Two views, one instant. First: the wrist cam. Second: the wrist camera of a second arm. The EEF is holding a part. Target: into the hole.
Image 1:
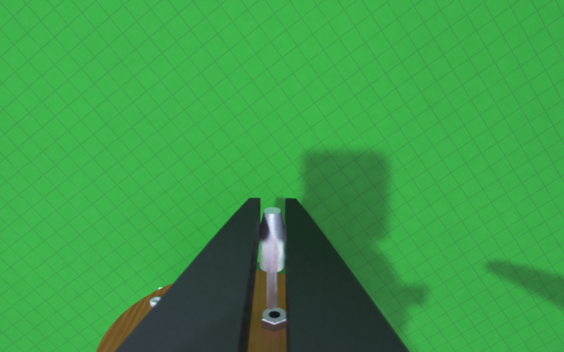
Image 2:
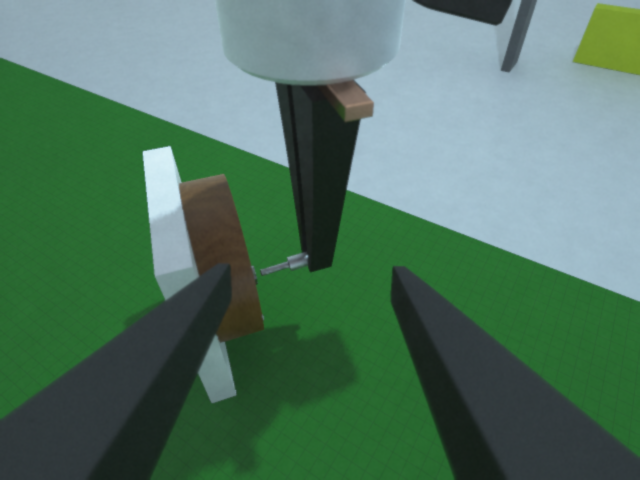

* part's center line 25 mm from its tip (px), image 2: (299,261)
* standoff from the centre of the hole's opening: 3 mm
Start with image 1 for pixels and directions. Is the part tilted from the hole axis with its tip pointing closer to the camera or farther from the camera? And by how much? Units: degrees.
farther, 3°
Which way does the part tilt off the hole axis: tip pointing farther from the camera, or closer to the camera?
farther
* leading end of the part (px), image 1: (271,307)
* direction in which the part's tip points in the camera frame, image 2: [-0.94, 0.28, -0.19]
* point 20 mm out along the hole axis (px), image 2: (287,267)
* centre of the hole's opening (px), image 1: (274,314)
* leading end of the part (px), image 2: (260,273)
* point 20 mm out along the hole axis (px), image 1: (275,267)
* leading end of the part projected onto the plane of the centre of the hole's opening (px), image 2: (255,274)
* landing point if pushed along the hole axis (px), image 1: (271,314)
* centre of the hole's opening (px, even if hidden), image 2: (255,275)
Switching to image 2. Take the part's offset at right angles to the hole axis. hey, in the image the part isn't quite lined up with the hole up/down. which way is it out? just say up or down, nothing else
up
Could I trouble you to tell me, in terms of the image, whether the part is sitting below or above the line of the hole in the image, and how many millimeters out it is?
Above, 1 mm
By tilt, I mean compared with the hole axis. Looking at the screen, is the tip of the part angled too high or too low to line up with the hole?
Too low
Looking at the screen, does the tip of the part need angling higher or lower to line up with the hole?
Higher
